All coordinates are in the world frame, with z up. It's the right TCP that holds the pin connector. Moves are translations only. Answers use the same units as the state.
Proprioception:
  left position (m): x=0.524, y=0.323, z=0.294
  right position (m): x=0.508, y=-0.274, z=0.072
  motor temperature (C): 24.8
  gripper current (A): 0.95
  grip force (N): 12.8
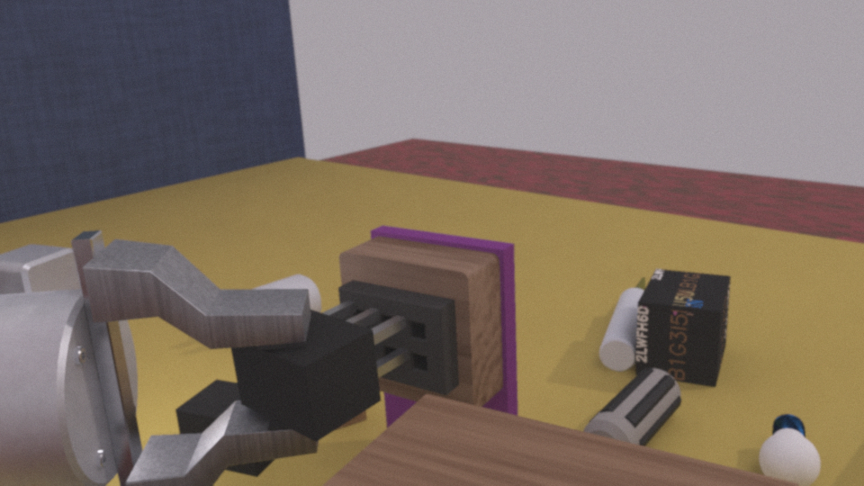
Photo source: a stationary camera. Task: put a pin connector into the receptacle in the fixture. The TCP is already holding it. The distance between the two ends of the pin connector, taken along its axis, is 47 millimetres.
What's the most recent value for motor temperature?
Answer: 24.8 C
